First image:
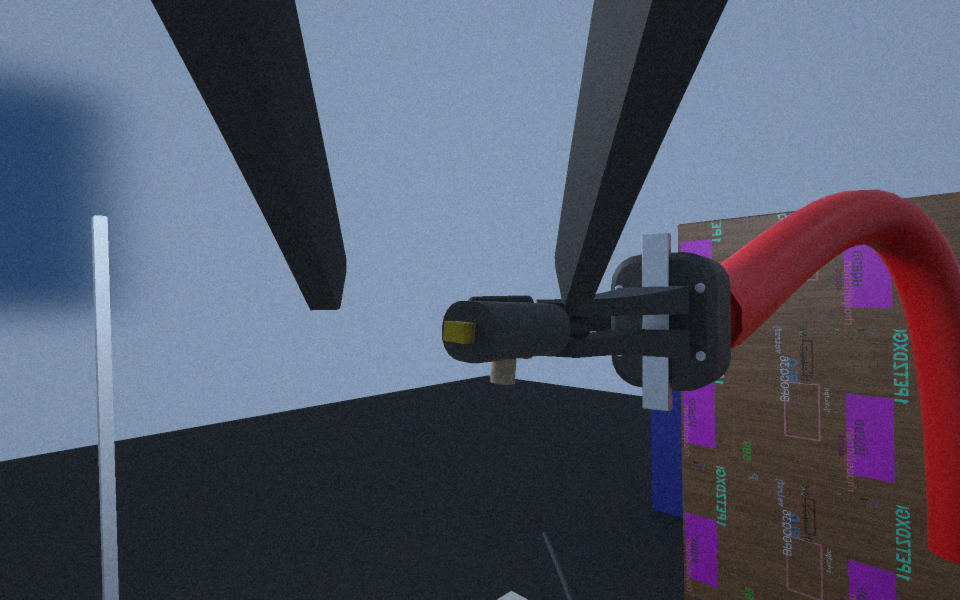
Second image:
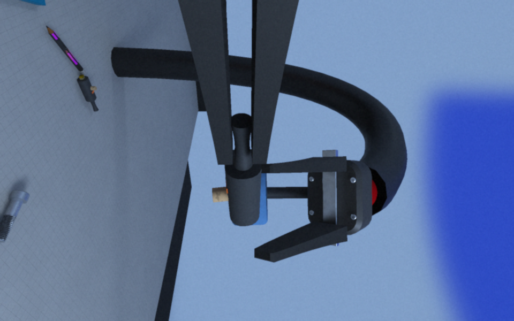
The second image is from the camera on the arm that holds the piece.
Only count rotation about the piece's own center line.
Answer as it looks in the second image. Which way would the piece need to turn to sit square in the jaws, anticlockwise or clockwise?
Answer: clockwise
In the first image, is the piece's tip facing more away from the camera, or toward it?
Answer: toward
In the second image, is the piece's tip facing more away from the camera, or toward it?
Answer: away
